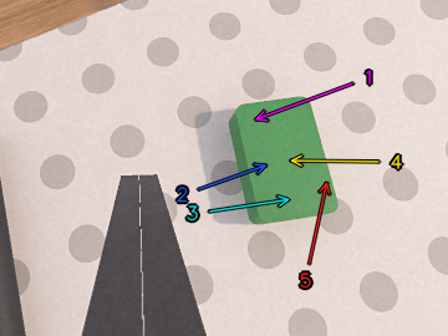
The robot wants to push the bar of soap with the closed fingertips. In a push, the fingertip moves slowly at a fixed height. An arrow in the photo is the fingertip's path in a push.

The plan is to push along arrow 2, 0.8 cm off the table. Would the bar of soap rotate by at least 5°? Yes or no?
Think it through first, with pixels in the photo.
The push goes from [198, 189] to [265, 165].
In the photo, it goes mostly right.
The center of mass is at [279, 160].
The push's line passes through the center of mass.
Pushing right, through the center of mass, slides it with almost no turn.
Answer: No
